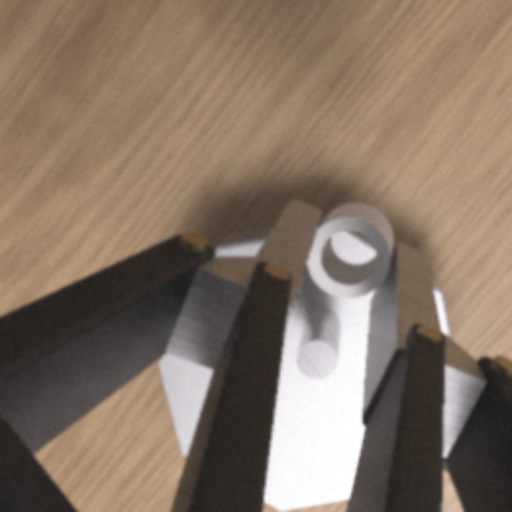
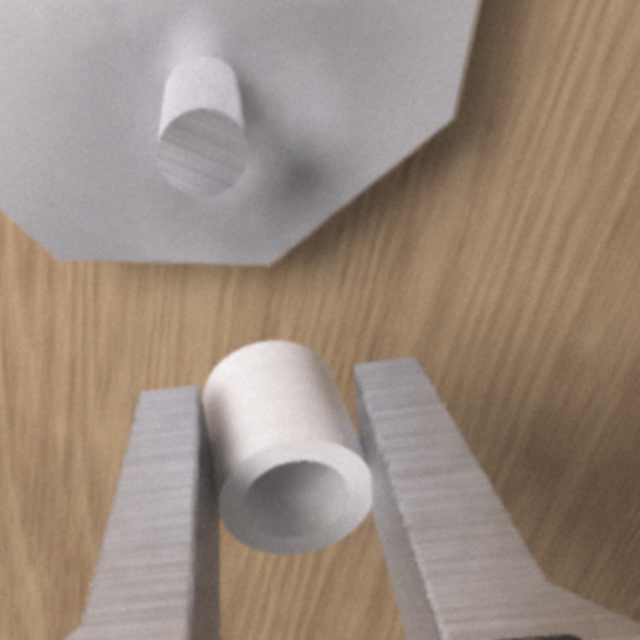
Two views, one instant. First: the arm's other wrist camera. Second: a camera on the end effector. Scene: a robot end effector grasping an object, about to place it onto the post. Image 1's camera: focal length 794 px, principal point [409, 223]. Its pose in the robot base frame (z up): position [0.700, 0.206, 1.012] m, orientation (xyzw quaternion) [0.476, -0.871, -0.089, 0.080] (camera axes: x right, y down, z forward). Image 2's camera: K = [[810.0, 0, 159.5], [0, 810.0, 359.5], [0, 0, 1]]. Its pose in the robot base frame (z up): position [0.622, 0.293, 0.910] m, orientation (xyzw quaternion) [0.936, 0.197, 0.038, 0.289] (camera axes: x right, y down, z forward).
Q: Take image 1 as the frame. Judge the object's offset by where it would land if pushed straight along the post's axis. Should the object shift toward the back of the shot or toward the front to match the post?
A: Toward the back
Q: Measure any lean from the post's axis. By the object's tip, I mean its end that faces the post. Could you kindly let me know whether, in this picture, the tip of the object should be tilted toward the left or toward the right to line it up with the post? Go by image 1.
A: The tip should be tilted toward the left.
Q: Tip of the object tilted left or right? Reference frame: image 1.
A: Right
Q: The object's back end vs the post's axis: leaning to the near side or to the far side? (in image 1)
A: Near side
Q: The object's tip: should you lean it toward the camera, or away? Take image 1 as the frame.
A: toward
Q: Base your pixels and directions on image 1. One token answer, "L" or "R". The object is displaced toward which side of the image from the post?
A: R
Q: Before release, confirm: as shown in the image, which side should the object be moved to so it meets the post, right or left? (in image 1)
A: Left
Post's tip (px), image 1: [317, 360]
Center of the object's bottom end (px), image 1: [356, 239]
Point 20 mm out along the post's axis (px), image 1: [312, 393]
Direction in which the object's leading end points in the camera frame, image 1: [0.01, -0.18, 0.98]
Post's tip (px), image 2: [202, 154]
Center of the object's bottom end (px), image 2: [268, 395]
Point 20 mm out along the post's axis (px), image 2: [202, 221]
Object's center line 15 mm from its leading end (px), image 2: [287, 465]
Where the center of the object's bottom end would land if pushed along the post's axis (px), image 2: [267, 381]
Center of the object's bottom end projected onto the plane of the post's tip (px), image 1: [356, 236]
